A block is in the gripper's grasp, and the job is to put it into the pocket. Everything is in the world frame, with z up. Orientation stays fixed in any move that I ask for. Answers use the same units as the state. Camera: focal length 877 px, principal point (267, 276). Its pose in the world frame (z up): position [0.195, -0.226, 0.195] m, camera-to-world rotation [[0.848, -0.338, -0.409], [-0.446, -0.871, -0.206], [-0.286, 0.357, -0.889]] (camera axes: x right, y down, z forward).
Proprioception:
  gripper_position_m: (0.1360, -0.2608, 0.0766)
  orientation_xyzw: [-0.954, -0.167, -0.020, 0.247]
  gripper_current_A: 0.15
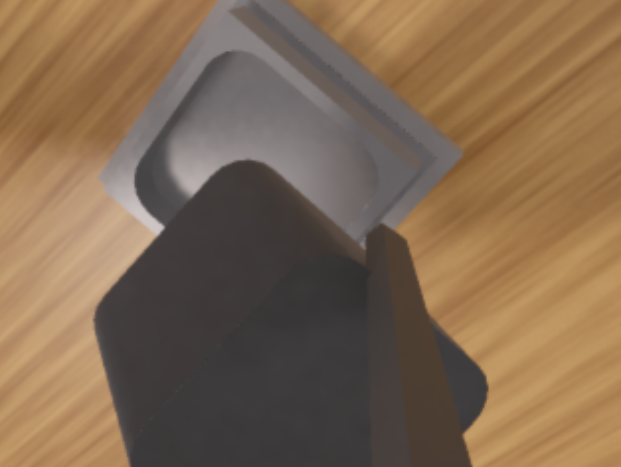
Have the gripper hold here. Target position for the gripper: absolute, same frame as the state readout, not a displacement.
(0.1360, -0.2608, 0.0766)

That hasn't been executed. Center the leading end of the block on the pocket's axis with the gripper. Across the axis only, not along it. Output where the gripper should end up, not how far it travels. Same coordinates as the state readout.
(0.1300, -0.2464, 0.0766)
